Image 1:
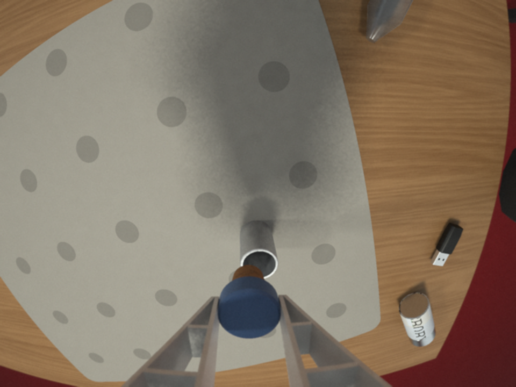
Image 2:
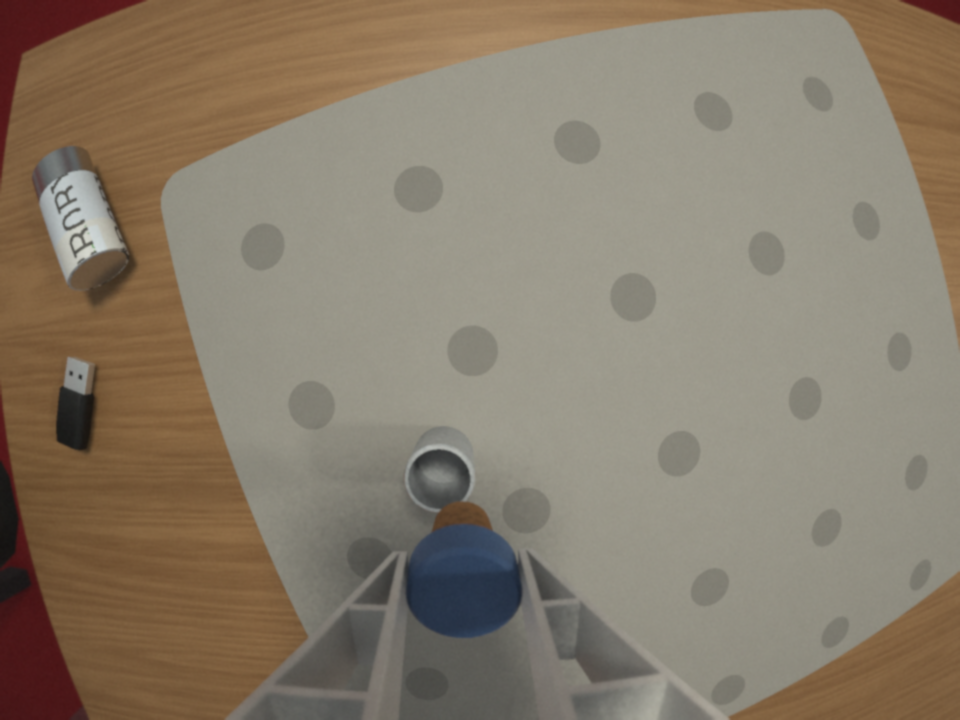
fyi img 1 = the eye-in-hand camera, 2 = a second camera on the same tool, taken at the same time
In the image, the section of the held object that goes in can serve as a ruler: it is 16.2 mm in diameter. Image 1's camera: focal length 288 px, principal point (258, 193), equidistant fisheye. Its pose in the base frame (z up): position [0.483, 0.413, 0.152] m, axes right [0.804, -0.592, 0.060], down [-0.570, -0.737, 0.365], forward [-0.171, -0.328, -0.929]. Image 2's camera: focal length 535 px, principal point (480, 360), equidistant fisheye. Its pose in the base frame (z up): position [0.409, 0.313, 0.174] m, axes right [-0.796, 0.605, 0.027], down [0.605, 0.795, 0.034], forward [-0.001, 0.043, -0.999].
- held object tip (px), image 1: (248, 278)
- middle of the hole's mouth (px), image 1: (259, 265)
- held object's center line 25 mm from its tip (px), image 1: (249, 310)
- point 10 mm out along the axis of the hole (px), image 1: (260, 276)
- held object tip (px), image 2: (462, 525)
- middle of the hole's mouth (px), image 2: (439, 479)
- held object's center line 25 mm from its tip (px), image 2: (463, 586)
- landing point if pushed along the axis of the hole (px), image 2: (462, 502)
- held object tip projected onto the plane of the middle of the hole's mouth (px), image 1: (247, 254)
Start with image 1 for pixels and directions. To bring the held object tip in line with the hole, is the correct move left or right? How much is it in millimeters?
right, 6 mm
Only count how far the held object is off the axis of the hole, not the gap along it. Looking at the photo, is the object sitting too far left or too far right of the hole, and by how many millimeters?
Too far left, 6 mm
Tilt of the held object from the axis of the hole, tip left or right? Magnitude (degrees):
0°
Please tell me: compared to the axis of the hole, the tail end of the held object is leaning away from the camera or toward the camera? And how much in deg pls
toward, 10°
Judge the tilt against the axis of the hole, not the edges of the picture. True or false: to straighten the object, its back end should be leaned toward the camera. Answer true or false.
false
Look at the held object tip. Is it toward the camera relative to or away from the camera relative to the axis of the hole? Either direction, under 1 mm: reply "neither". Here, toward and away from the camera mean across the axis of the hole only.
toward
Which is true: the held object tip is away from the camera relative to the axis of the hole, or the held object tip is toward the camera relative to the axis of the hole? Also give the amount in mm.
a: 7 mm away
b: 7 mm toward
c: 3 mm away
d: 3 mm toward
b
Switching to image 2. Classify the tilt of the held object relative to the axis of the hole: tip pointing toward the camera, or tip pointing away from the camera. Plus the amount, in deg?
toward, 10°
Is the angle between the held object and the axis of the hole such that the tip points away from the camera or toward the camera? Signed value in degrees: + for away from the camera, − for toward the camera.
-10
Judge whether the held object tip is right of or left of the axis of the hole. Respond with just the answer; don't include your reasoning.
right
